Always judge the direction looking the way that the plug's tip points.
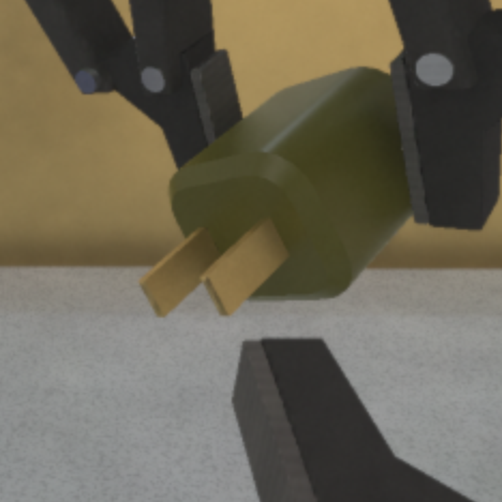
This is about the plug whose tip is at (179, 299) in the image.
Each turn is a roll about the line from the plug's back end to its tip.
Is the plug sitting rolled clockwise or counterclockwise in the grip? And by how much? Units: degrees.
17° clockwise
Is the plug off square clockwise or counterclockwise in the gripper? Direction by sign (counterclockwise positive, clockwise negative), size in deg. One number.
-17
